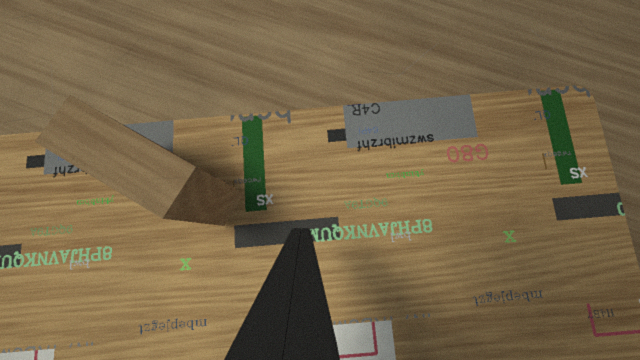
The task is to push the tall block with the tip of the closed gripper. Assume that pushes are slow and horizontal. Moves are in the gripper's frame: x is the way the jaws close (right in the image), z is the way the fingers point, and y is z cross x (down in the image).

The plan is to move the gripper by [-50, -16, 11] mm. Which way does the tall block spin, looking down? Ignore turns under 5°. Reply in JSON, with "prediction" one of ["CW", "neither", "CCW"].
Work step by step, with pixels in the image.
The push goes from [301, 232] to [185, 185].
In the image, it goes mostly left.
The center of mass is at [161, 173]. Projected to the push's height, it's at [138, 163].
The push's line passes through the center of mass.
Pushing left, through the center of mass, slides it with almost no turn.
Answer: {"prediction": "neither"}
